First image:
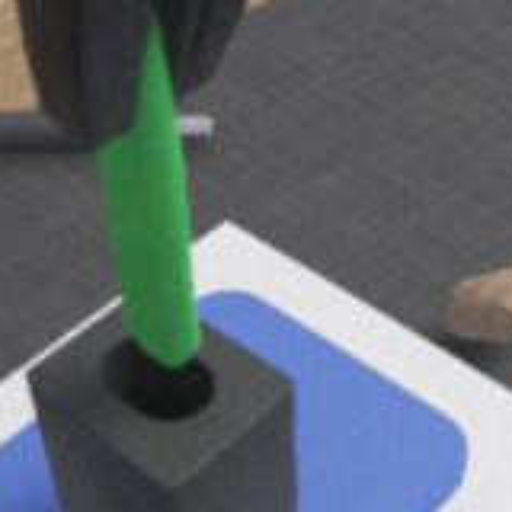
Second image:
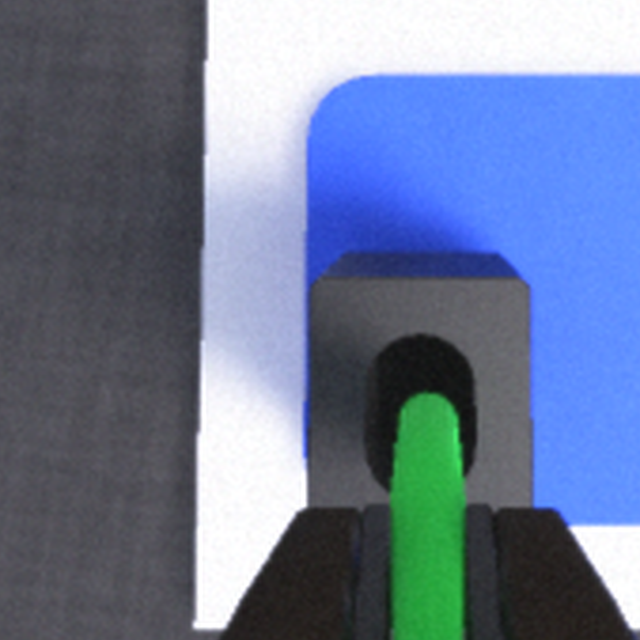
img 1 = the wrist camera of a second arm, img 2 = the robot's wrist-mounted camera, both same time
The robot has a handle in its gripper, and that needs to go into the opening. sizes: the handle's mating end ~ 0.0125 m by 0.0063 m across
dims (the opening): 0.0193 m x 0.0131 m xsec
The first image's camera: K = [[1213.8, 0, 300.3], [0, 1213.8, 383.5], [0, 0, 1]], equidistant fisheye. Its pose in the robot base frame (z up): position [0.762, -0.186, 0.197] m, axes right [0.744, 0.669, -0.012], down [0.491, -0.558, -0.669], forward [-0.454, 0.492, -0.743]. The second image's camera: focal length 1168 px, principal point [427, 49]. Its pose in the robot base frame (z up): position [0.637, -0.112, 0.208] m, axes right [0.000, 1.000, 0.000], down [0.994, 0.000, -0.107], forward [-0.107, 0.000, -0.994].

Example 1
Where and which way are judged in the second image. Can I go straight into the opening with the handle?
Yes. It's lined up and straight, so push it straight in.
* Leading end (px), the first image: [164, 350]
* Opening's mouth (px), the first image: [156, 377]
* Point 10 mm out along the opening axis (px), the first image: [149, 329]
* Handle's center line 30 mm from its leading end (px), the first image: [143, 185]
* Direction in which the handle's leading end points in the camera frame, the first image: [0.01, 0.67, 0.74]
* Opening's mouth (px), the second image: [420, 417]
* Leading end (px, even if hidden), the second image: [427, 443]
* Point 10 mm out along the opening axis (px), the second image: [419, 436]
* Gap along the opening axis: 6 mm
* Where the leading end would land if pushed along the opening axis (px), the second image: [427, 431]
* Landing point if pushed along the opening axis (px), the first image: [168, 378]
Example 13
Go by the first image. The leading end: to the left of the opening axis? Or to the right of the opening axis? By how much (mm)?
Right, 2 mm
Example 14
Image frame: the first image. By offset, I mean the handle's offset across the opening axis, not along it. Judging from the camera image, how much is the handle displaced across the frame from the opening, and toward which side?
2 mm toward the right
